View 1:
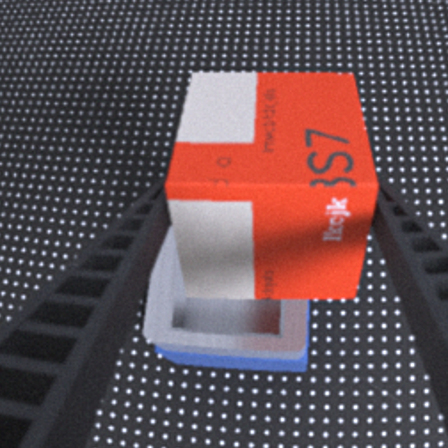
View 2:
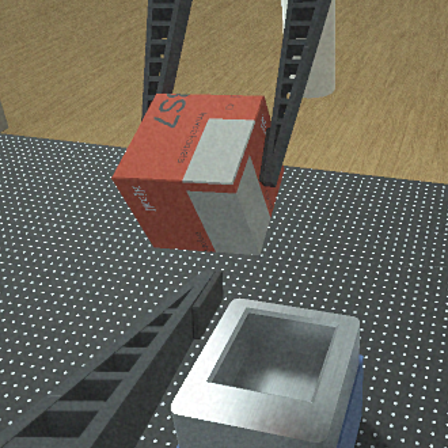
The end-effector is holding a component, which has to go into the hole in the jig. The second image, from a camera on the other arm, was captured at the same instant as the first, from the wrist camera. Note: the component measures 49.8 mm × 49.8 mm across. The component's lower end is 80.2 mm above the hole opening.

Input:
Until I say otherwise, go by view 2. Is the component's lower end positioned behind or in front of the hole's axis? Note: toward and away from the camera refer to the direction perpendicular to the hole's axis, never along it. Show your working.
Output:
View 2: lower end at (222, 207), hole at (276, 350)
View 1: lower end at (271, 237), hole at (228, 279)
Let g be the gap along the axis, d the offset away from view 2's camera, and s the offset to the right in view 2
s ≈ -19.5 mm
In view 2 it looks 67.0 mm out along the axis: 0.7 g + 0.72 d + 0.03 s = 67.0
In view 1 it looks 6.9 mm out along the axis: 0.3 g - 0.95 d + 0.06 s = 6.9
Solving: g = 79.5 mm, d = 16.6 mm
=> Behind

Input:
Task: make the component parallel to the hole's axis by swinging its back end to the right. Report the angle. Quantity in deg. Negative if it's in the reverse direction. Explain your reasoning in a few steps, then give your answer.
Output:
Lower end at (222, 207)
30 mm back along its center line: (204, 164)
If it were straight, that would be at (215, 150)
The difference has a component of 11.9 px to the left
At about 2.34 px/mm, that's 11.9 / 2.34 = 5.1 mm
Its back end leans asin(5.1 / 30) = 10° that way, so its lower end points to the right
=> +10

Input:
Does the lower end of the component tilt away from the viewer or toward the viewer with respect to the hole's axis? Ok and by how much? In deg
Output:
Away, 18°

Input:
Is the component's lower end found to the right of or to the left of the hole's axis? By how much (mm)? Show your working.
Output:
Lower end at (222, 207), hole at (276, 350)
Gap along the axis ≈ 80.2 mm
Pushed straight in, it lands at (237, 333)
Its miss has a component of 37.6 px to the left
Scale that way ≈ 1.92 px/mm
Offset = 37.6 / 1.92 = 19.6 mm
=> Left, 19.6 mm
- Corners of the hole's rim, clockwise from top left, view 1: (182, 228), (284, 232), (279, 333), (170, 326)
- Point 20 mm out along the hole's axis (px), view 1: (222, 267)
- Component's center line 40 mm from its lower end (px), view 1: (272, 144)
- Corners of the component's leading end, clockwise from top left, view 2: (190, 166), (283, 171), (259, 254), (155, 247)
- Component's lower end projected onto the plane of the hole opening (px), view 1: (279, 295)
